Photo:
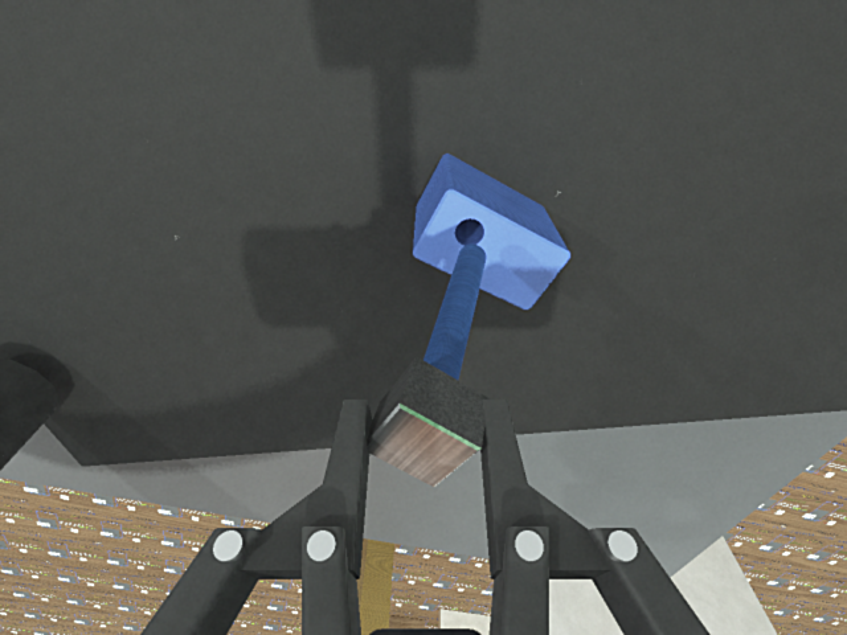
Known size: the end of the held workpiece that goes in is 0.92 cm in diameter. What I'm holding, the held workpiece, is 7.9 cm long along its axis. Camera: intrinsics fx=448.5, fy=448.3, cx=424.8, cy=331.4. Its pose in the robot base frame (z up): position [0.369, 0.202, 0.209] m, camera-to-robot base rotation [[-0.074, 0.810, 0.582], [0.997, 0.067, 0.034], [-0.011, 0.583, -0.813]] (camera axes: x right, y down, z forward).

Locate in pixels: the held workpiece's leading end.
(472, 256)
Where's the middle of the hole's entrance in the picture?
(469, 232)
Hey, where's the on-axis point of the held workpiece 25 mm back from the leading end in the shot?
(460, 298)
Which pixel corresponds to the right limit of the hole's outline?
(484, 229)
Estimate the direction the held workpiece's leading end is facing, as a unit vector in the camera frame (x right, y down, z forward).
[0.21, -0.61, 0.77]
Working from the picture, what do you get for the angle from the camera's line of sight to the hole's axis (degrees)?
24
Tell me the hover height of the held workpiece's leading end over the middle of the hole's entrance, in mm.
23.3
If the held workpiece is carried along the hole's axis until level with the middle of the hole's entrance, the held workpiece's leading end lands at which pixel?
(467, 228)
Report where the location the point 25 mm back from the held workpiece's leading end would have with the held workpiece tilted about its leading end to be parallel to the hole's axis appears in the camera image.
(478, 296)
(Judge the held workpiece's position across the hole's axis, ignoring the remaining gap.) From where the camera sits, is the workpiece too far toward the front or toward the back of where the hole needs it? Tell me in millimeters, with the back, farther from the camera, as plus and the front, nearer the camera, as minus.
-1.6 mm
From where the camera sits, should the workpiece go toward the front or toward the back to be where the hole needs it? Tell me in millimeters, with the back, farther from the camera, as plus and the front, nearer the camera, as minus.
+1.6 mm
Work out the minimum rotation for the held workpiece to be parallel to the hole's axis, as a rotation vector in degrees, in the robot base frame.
[-12, -3, 0]
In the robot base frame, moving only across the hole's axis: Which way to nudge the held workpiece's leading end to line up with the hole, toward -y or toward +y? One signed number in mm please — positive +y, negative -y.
+0.9
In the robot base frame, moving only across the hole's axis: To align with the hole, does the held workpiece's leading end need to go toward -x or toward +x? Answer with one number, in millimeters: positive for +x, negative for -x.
+1.4
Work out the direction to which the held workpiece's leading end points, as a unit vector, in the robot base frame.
[-0.06, 0.20, -0.98]
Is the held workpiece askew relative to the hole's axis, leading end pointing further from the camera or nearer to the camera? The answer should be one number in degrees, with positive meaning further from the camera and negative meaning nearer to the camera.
0
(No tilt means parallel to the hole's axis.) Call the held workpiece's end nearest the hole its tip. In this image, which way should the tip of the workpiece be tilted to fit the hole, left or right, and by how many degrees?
Left, 12 degrees
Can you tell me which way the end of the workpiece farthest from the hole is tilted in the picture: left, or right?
Left
